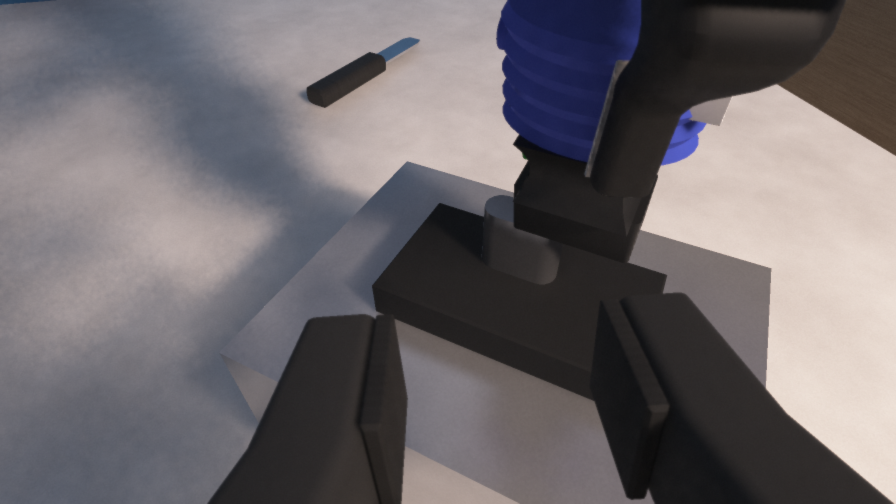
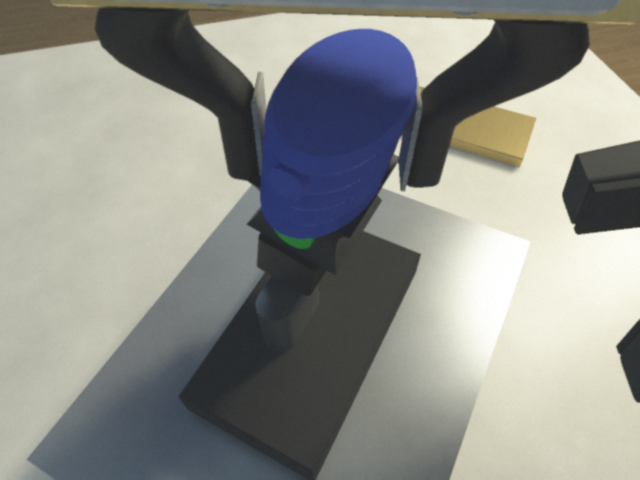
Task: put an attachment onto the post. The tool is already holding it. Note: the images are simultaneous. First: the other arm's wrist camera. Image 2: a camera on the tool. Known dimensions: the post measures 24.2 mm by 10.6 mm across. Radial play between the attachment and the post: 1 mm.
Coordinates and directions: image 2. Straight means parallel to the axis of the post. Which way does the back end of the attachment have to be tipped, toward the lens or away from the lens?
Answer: Away from the lens
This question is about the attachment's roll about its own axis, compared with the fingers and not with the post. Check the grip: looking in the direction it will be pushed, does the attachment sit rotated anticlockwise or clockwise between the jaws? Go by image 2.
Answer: It sits rotated clockwise between the jaws.
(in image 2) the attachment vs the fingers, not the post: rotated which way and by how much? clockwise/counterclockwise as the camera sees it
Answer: clockwise, 27°
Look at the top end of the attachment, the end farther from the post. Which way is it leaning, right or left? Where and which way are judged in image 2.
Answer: Right
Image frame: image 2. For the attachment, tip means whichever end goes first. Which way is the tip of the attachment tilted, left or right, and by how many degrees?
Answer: Left, 8 degrees
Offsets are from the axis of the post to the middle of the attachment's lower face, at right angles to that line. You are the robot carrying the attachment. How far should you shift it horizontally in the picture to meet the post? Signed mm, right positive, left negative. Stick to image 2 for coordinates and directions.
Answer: -7 mm
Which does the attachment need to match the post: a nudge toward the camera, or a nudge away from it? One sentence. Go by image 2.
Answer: It needs a nudge toward the camera.
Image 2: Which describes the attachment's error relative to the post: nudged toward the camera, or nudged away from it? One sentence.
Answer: It's nudged away from the camera.
